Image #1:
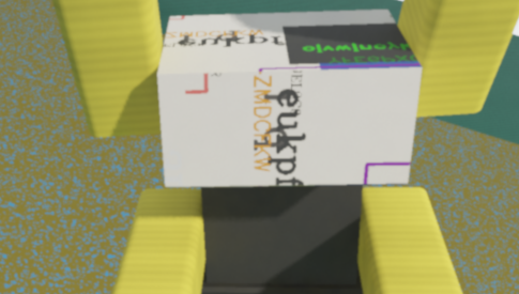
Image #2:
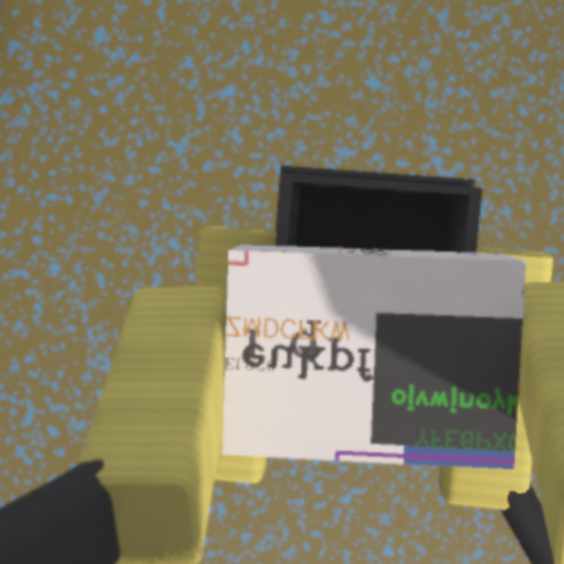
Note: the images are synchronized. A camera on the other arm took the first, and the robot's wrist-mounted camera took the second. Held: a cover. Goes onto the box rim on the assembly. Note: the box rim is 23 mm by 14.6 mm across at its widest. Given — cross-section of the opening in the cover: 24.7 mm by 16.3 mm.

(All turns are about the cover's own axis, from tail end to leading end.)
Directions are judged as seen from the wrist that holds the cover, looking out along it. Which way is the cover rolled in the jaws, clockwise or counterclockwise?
Clockwise
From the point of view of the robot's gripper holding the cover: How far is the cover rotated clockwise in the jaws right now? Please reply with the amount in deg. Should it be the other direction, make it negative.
3.1
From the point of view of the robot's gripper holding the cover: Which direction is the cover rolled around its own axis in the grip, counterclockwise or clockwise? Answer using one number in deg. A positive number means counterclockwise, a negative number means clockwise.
-3.1
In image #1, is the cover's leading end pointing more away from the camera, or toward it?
Away
